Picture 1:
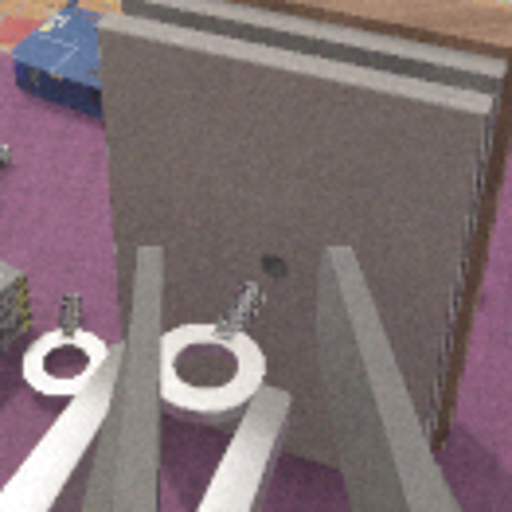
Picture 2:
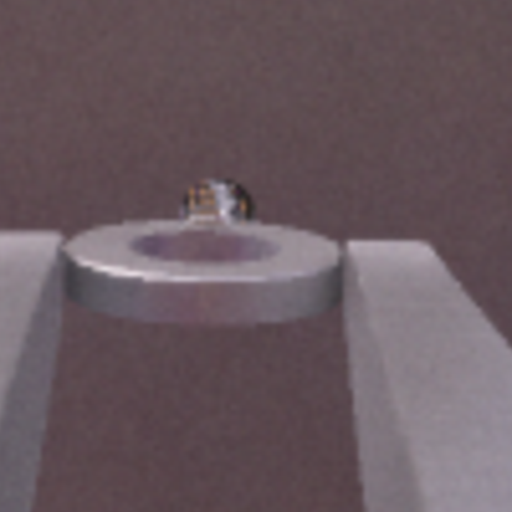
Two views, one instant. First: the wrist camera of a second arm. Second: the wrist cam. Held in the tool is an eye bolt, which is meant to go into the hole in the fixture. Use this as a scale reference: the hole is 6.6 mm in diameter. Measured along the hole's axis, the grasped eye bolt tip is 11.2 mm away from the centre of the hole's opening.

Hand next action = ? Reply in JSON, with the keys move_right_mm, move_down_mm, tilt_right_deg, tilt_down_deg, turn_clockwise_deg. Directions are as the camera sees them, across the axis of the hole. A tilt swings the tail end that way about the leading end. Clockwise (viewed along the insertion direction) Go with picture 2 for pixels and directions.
{"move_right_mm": 0.5, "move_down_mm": 3.0, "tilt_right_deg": 1, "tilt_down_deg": 3, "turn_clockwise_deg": 0}
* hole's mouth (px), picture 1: (273, 267)
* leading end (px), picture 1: (252, 292)
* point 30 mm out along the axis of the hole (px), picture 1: (220, 369)
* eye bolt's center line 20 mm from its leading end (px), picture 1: (213, 358)
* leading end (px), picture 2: (214, 211)
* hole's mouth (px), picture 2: (221, 213)
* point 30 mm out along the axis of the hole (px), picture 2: (215, 303)
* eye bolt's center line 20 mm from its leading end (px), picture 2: (206, 258)
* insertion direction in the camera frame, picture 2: [0.00, -0.22, 0.98]
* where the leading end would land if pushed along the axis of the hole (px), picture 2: (216, 182)
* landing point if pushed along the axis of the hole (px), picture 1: (271, 256)
